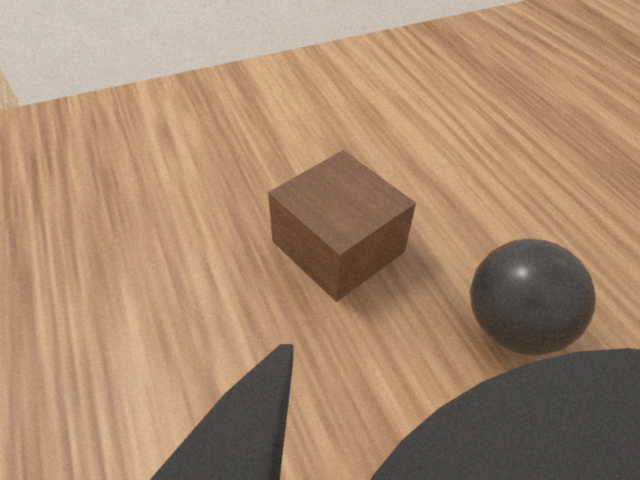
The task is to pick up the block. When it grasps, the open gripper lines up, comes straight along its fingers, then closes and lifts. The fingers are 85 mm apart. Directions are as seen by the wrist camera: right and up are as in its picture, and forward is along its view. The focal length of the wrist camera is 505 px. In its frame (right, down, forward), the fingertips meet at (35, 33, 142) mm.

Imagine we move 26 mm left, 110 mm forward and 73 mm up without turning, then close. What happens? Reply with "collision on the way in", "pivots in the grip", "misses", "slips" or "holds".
misses

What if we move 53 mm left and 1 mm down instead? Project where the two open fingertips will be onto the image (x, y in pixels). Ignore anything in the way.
(105, 356) and (408, 362)

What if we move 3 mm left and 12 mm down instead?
(281, 397) and (584, 403)

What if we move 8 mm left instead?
(263, 353) and (566, 359)

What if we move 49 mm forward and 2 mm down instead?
(300, 328) and (525, 332)

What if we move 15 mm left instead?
(238, 353) and (542, 359)

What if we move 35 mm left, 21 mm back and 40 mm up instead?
(143, 207) and (499, 214)
